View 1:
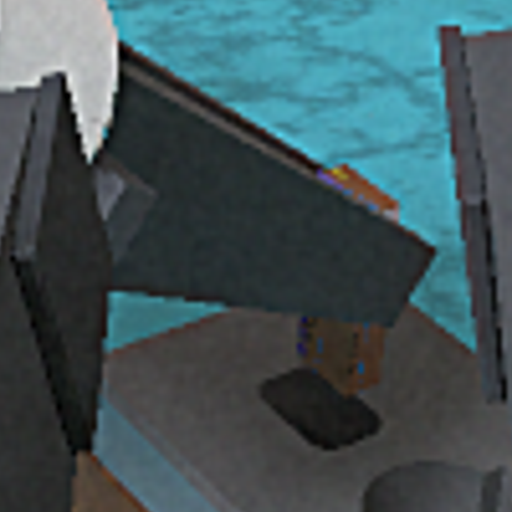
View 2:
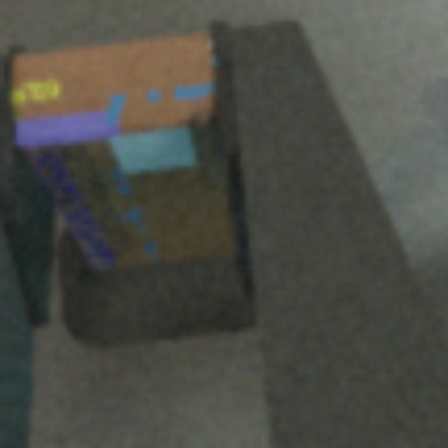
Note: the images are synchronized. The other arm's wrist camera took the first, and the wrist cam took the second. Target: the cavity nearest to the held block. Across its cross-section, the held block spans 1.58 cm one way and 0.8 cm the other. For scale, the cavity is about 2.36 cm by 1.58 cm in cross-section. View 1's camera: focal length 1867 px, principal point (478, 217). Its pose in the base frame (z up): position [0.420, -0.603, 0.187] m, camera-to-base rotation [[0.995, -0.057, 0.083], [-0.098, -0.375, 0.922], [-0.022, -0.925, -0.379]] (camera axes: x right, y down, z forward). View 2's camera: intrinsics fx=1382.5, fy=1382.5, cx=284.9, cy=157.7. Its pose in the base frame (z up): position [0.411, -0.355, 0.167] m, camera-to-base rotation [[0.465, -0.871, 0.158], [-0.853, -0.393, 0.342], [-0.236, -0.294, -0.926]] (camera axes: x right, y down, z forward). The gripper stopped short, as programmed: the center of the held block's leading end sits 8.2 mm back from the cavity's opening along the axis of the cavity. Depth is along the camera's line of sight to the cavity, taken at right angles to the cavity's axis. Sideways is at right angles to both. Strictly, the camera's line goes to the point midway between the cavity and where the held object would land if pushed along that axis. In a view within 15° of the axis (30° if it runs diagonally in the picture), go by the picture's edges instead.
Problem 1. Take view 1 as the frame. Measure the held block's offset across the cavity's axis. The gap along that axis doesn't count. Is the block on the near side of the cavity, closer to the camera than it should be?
No

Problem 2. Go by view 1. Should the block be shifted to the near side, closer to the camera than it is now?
Yes

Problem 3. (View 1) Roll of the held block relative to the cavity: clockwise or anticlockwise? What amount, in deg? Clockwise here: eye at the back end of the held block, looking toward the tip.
0°
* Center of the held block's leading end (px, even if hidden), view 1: (337, 369)
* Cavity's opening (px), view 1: (319, 406)
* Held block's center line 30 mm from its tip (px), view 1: (351, 230)
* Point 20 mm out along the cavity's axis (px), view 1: (328, 317)
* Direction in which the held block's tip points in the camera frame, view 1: [-0.12, 0.84, 0.52]
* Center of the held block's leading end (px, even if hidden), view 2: (164, 226)
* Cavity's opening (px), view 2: (165, 269)
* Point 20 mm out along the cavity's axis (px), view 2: (143, 216)
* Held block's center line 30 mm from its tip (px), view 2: (127, 125)
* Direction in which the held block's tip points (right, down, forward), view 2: [0.02, 0.33, 0.94]
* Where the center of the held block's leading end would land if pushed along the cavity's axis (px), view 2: (172, 247)
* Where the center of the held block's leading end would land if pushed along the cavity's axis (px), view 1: (333, 405)

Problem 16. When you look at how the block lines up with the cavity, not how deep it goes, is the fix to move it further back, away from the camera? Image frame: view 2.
No

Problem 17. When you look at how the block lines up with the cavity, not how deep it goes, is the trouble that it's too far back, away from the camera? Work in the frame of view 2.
Yes

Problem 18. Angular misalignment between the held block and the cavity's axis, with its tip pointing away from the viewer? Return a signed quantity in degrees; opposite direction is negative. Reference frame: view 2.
0
